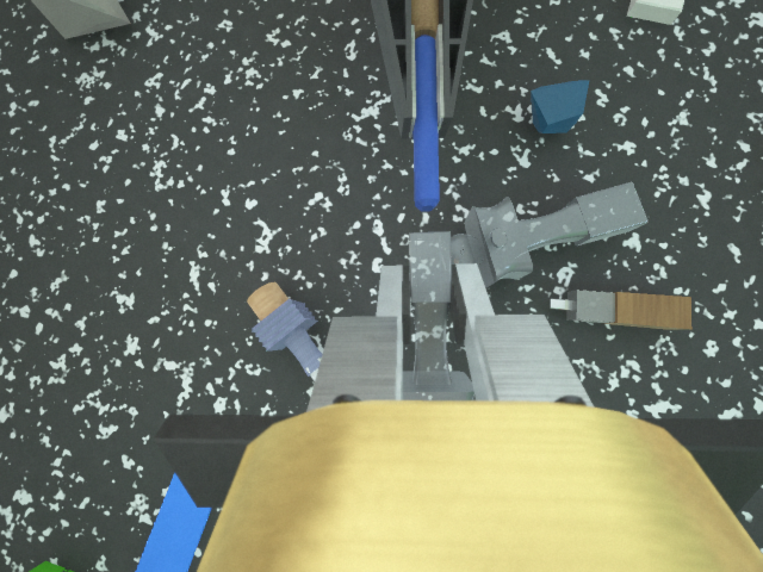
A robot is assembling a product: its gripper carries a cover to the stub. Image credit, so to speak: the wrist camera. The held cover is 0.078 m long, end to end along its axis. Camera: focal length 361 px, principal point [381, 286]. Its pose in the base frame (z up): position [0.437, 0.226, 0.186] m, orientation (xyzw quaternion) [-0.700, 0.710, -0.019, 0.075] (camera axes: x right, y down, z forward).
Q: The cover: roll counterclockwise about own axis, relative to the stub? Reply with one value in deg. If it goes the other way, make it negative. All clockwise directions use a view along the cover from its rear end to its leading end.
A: 5

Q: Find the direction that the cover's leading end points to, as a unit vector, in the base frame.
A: [1.00, 0.00, 0.10]

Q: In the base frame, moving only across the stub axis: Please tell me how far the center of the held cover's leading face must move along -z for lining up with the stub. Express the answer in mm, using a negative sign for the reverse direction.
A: -1.7

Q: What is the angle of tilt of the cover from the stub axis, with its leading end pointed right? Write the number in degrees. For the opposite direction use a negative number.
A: 0

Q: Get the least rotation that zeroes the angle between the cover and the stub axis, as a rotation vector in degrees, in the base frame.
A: [0, 0, 0]
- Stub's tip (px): [426, 208]
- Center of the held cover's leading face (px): [428, 236]
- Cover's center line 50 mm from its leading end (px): [431, 384]
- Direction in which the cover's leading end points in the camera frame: [-0.02, -1.00, 0.04]

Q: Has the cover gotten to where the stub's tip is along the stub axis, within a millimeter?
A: No
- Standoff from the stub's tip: 9.1 mm
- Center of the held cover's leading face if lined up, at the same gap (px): [427, 235]
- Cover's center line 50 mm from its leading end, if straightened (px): [431, 384]
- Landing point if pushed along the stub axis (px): [427, 210]
